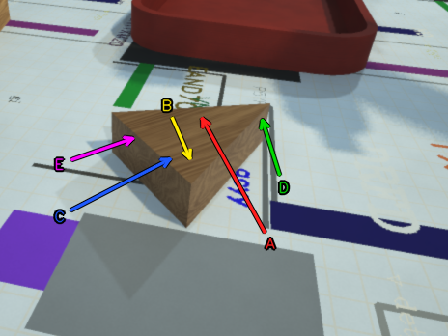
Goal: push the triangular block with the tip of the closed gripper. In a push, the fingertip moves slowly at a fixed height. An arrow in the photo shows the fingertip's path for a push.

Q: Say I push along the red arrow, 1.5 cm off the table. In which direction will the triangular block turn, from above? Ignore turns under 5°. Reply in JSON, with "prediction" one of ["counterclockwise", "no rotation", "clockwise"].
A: {"prediction": "counterclockwise"}

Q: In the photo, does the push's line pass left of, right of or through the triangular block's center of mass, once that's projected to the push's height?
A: Right of it

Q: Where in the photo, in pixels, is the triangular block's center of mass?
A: (190, 149)

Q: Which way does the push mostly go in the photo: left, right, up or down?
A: up
